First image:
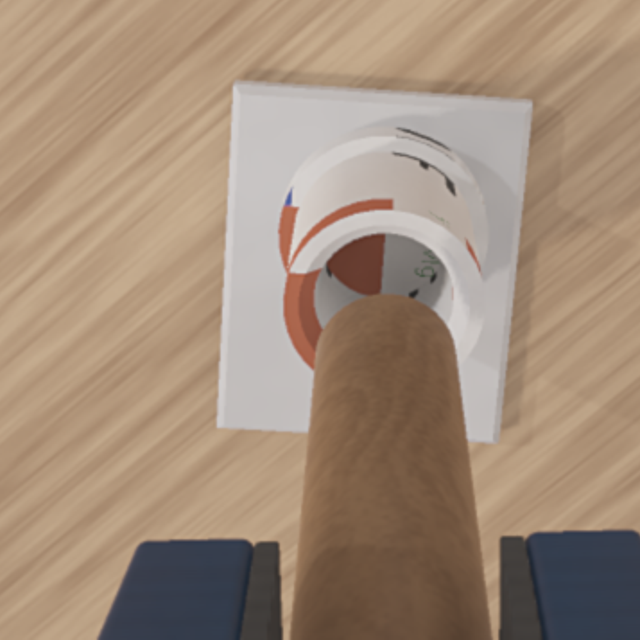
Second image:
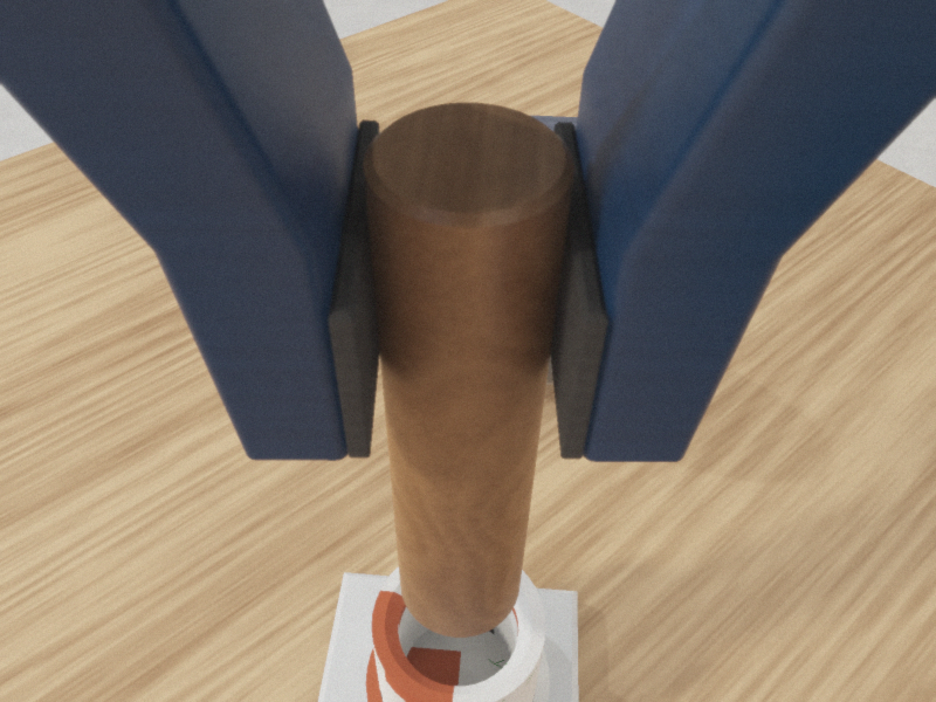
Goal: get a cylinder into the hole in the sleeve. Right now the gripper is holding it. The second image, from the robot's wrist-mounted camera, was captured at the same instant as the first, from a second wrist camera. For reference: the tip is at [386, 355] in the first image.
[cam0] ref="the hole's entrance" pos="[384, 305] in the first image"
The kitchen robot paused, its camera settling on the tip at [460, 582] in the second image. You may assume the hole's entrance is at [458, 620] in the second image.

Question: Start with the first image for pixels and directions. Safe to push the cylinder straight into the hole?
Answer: Yes. It's lined up and straight, so guide it straight in.
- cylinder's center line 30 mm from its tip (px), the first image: [389, 568]
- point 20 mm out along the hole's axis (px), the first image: [385, 411]
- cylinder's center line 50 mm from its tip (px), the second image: [466, 272]
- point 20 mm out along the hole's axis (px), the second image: [459, 539]
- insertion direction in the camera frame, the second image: [-0.01, 0.69, 0.72]
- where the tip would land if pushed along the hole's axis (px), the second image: [459, 620]
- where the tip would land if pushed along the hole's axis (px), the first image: [385, 306]
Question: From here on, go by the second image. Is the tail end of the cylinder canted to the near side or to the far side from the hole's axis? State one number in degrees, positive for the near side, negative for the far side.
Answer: 1
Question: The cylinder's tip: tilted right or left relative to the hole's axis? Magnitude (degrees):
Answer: 0°
